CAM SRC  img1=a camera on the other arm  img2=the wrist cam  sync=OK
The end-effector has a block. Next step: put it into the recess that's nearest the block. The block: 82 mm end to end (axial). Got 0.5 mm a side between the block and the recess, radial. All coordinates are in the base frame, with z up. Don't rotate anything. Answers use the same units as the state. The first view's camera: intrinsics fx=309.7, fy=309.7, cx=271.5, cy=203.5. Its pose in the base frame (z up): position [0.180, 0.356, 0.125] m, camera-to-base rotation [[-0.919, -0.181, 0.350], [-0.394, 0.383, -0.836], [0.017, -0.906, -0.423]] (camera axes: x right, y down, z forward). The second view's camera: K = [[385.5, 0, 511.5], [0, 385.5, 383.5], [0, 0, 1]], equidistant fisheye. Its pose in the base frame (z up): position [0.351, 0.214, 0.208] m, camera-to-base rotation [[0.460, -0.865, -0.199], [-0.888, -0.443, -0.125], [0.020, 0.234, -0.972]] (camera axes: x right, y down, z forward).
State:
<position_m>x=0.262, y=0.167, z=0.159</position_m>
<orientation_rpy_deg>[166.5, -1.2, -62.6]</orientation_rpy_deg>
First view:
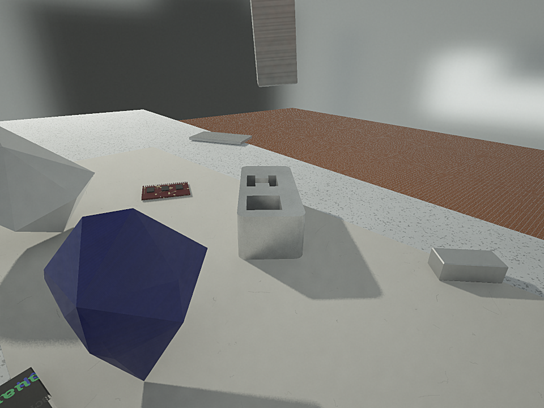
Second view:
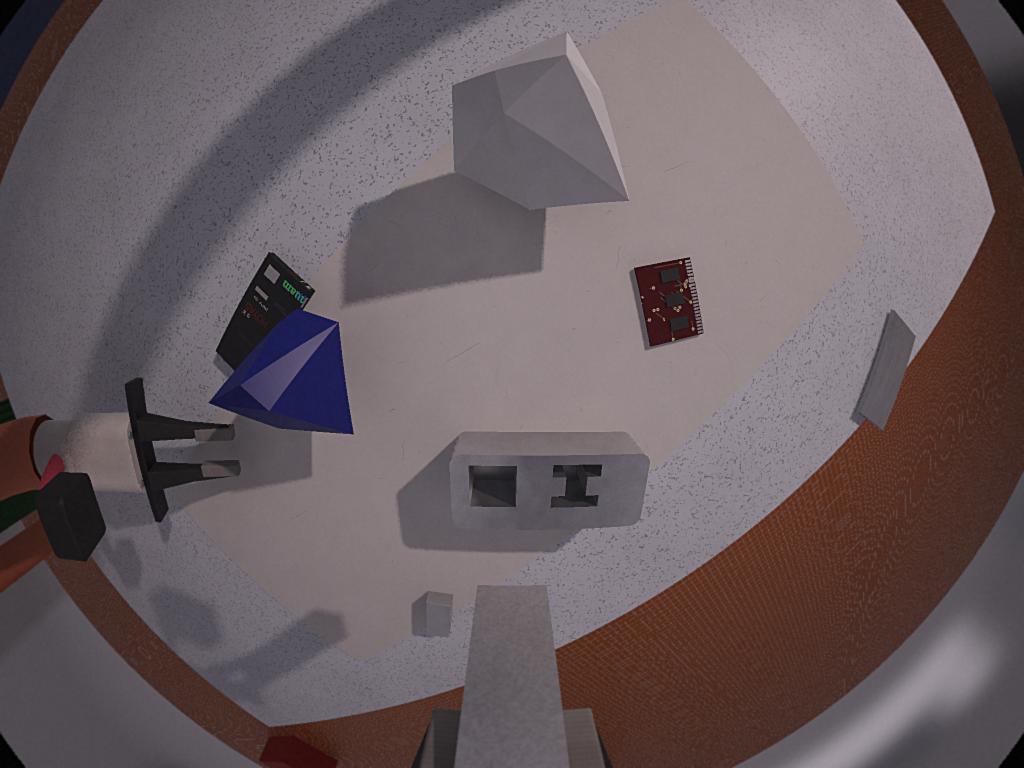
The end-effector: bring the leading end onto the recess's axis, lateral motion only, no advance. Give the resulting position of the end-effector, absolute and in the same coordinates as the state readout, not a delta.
x=0.265, y=0.178, z=0.159

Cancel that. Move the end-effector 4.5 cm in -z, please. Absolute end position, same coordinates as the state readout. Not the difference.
x=0.262, y=0.167, z=0.114
